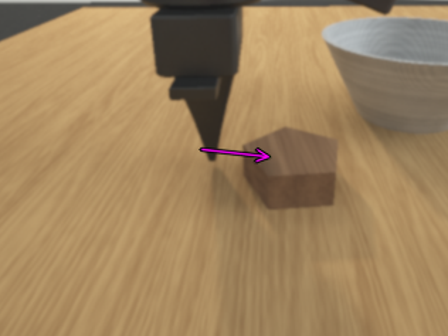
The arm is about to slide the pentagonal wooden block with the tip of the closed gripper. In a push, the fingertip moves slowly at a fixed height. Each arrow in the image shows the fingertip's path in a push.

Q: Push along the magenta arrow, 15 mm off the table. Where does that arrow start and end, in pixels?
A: From (201, 149) to (268, 156)

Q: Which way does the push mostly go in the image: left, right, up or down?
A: right

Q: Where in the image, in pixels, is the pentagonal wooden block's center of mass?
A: (293, 166)

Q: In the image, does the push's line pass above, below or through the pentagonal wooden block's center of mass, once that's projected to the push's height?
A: Through it

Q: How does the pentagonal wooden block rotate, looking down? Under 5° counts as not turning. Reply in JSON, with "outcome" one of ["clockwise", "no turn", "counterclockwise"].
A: {"outcome": "no turn"}
